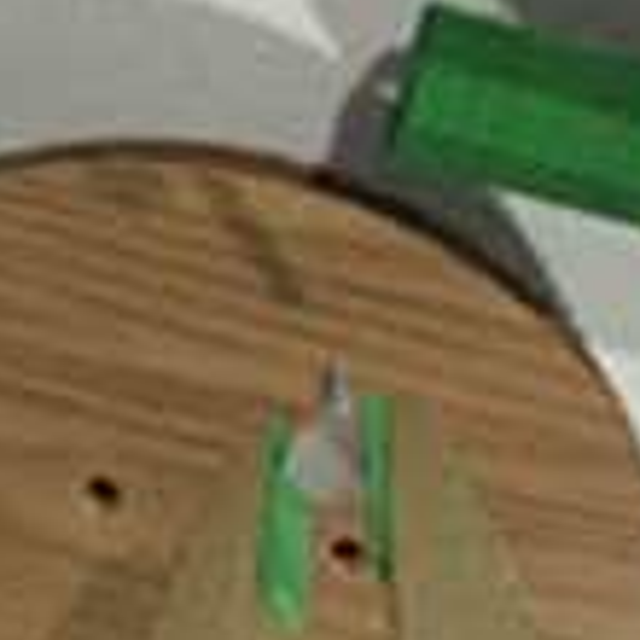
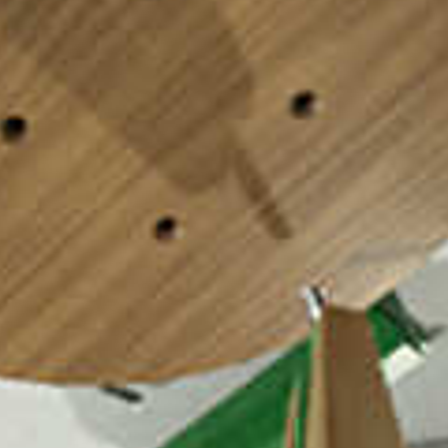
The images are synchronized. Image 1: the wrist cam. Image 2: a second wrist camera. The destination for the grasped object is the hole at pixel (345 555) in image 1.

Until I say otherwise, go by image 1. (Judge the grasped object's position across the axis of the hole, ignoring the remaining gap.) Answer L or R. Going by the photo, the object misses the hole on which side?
L
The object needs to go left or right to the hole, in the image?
Right
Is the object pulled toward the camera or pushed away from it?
pulled
